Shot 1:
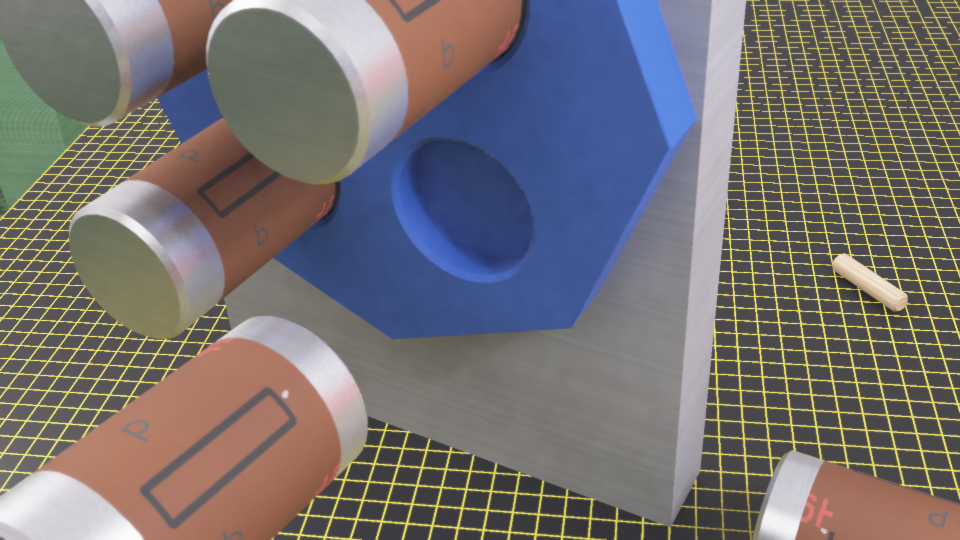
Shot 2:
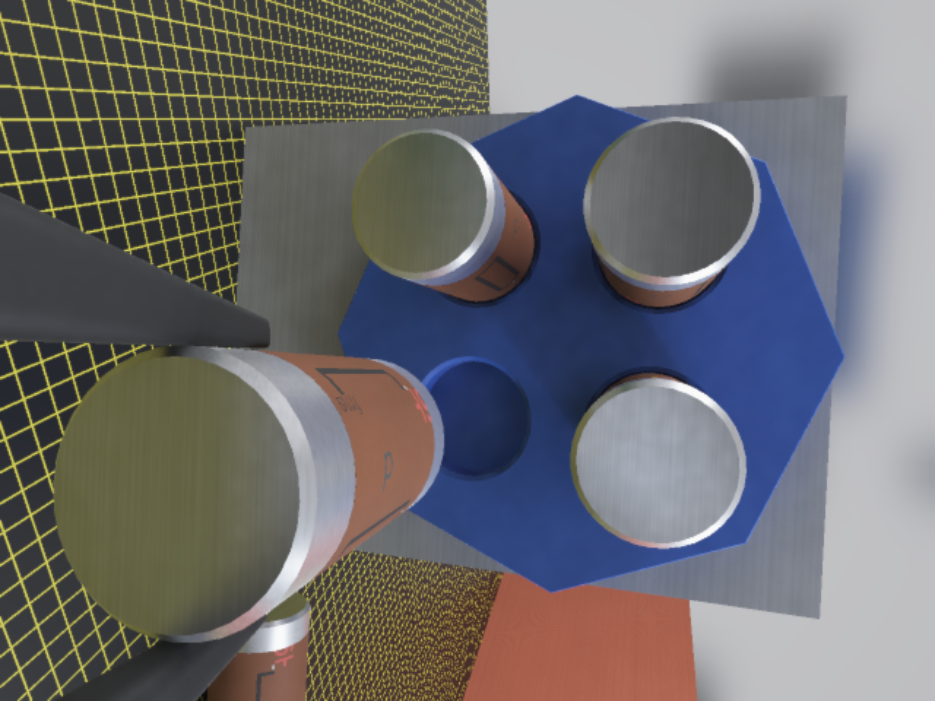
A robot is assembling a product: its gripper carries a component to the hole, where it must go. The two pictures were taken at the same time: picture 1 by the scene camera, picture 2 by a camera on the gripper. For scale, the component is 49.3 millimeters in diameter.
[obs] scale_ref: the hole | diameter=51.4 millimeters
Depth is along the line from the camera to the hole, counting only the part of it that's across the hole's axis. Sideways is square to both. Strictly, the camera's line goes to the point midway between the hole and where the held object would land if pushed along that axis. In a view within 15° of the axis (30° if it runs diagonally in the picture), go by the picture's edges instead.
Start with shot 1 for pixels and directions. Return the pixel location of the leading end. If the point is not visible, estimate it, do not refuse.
x=300, y=389
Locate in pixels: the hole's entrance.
x=461, y=212
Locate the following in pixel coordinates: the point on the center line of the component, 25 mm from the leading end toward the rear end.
x=240, y=439
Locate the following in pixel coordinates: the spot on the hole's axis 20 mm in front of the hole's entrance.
x=429, y=242
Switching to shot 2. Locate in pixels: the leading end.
x=368, y=438
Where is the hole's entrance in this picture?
x=469, y=418
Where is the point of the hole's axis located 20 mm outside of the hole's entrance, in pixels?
x=456, y=423
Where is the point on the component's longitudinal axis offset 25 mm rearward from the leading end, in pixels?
x=336, y=447
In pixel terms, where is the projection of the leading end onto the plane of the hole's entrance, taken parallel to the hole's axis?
x=451, y=413
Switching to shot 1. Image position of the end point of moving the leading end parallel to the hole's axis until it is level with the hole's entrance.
x=459, y=232
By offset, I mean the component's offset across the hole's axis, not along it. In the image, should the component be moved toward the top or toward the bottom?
Top
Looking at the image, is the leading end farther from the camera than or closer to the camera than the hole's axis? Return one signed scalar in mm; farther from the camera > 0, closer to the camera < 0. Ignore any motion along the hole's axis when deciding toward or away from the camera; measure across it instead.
8
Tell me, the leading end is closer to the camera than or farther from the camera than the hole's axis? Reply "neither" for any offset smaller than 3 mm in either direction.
Farther
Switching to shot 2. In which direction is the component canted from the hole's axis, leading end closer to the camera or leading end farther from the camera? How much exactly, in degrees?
5 deg farther
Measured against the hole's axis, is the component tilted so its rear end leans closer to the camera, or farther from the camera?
Closer
